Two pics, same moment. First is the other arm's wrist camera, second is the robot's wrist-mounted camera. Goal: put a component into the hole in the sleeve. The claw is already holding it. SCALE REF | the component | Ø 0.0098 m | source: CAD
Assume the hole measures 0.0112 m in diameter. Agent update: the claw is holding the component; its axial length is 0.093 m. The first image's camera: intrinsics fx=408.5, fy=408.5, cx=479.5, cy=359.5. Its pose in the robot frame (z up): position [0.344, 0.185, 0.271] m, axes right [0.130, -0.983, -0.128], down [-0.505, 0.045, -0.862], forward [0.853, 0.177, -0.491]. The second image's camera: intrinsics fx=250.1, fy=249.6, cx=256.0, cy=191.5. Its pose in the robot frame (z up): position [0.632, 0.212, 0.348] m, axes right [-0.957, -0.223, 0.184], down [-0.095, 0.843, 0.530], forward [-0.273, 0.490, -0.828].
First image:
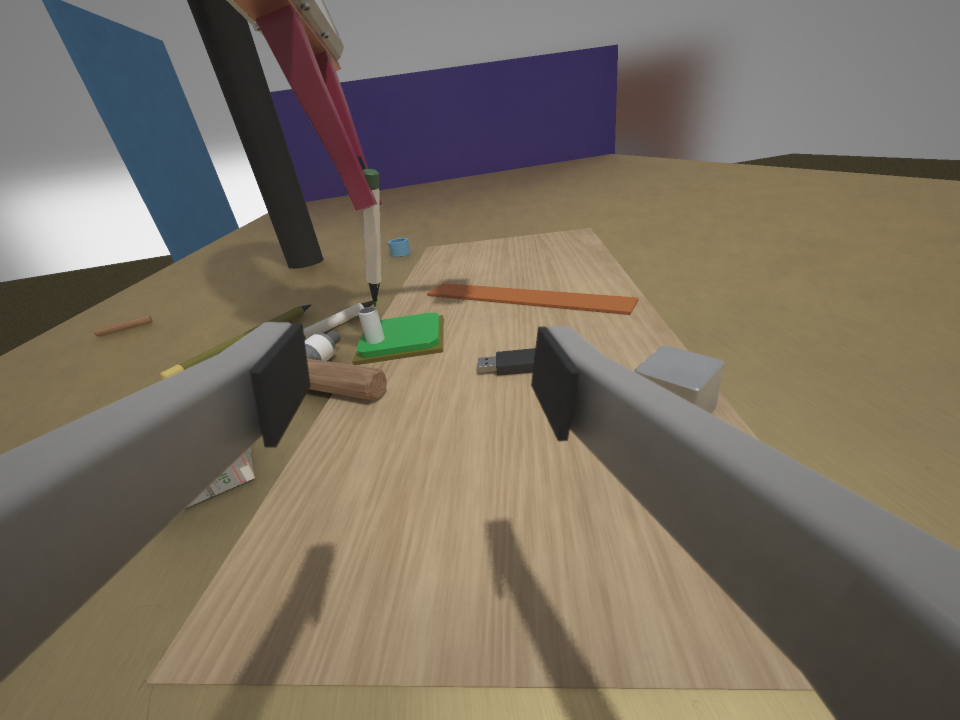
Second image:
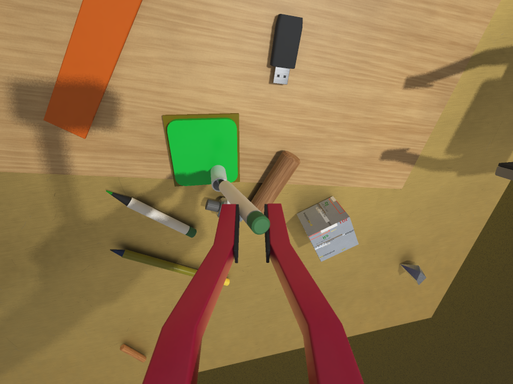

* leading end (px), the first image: (375, 306)
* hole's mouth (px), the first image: (367, 310)
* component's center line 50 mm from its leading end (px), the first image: (372, 240)
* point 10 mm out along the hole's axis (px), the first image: (363, 297)
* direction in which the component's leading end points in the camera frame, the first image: [-0.13, 0.77, 0.62]
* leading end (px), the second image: (218, 179)
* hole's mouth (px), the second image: (219, 185)
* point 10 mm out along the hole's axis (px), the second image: (220, 191)
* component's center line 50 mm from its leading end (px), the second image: (236, 198)
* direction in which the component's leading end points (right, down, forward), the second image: [-0.36, -0.29, 0.89]
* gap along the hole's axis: 1.8 mm
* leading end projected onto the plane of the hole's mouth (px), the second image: (218, 178)
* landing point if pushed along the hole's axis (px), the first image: (375, 308)
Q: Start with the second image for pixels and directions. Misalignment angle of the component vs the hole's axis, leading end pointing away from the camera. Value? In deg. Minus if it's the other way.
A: 14
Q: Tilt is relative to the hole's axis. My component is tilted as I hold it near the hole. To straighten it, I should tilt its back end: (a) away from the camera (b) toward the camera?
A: a
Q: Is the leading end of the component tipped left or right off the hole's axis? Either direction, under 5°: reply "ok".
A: left
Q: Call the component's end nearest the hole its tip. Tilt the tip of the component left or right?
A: Right
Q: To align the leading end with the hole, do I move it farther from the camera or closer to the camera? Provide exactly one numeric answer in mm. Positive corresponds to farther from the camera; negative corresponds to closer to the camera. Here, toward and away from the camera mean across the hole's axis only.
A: 6.1
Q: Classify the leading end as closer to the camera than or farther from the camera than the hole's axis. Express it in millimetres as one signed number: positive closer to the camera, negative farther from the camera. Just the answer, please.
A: 6.1
